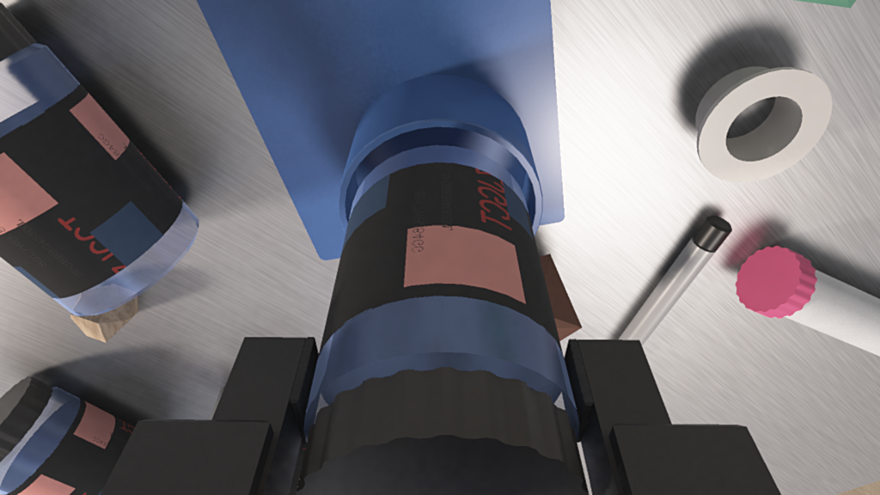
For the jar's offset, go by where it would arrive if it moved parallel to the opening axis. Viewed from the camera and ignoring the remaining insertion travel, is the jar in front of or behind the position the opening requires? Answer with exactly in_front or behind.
in_front
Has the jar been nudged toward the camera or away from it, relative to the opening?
Toward it
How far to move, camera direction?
3 mm away from the camera.
